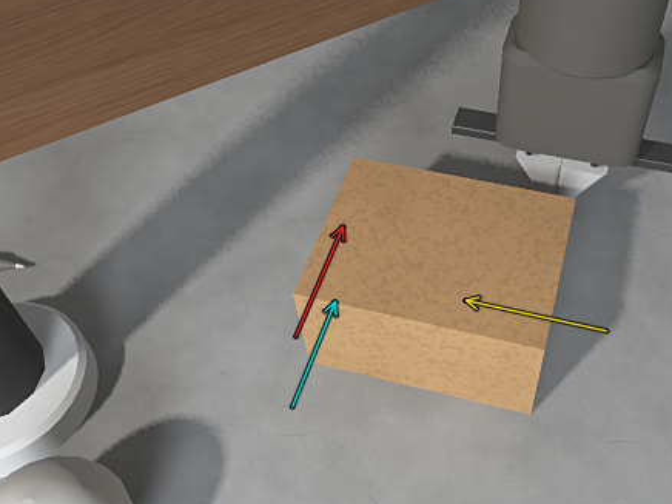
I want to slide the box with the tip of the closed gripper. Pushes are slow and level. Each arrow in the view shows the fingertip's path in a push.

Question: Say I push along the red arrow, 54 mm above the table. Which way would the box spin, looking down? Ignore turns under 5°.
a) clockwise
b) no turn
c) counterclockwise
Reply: a
